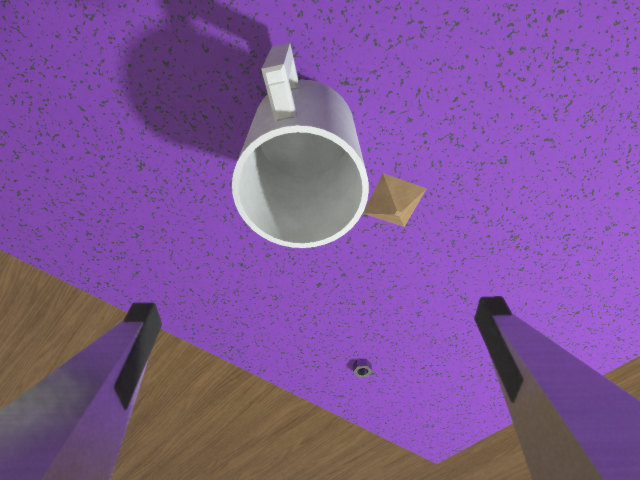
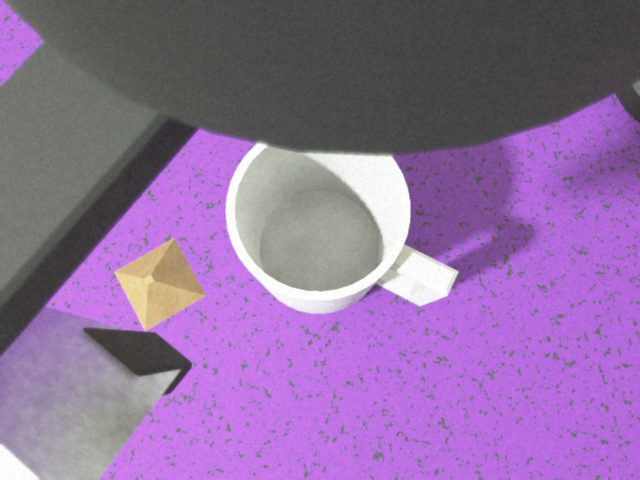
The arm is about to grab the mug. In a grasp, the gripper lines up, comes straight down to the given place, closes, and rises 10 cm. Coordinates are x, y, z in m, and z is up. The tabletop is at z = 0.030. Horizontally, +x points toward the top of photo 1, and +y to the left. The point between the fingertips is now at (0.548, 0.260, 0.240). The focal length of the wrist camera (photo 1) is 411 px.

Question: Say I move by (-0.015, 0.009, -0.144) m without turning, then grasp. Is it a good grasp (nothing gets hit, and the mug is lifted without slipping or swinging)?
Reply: Yes.

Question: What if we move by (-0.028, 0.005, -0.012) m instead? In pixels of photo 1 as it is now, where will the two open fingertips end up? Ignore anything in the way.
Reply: (171, 343) and (438, 338)

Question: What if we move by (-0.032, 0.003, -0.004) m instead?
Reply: (172, 364) and (446, 359)

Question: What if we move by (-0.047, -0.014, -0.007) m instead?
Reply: (223, 383) and (479, 378)

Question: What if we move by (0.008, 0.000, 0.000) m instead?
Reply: (154, 295) and (481, 289)
